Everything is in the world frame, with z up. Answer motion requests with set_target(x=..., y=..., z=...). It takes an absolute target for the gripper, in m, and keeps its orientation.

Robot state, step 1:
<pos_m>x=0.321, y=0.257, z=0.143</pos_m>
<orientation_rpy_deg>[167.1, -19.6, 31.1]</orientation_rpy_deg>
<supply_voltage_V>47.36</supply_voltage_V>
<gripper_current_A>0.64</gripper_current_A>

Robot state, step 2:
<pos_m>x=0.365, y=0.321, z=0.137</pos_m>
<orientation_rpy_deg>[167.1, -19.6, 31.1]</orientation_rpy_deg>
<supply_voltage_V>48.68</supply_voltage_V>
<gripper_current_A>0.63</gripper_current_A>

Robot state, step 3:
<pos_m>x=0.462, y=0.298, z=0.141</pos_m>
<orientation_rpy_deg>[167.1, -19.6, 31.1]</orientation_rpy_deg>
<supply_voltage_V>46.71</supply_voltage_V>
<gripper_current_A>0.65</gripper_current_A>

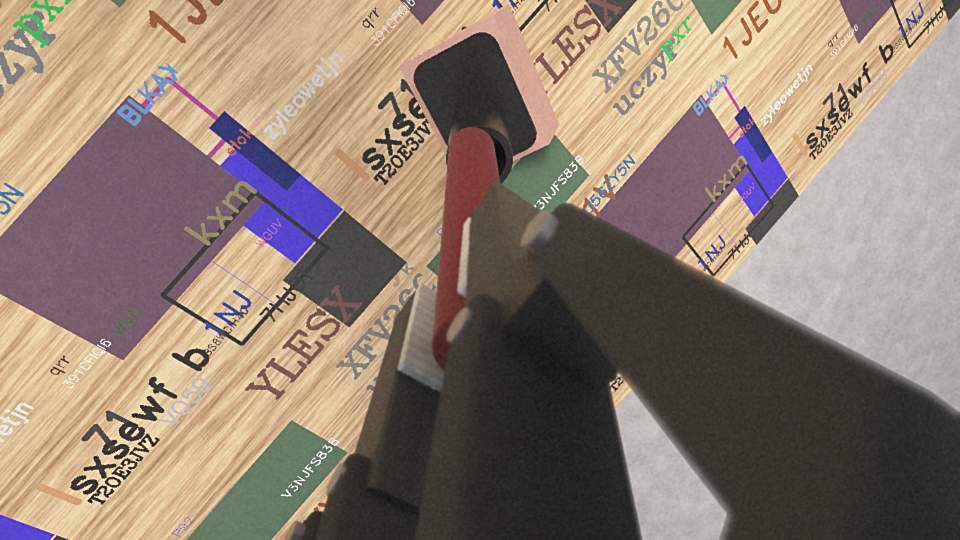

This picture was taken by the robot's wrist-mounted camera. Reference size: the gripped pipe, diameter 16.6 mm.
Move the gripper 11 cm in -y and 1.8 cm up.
set_target(x=0.462, y=0.188, z=0.159)
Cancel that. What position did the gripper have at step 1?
x=0.321, y=0.257, z=0.143
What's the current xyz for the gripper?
x=0.462, y=0.298, z=0.141
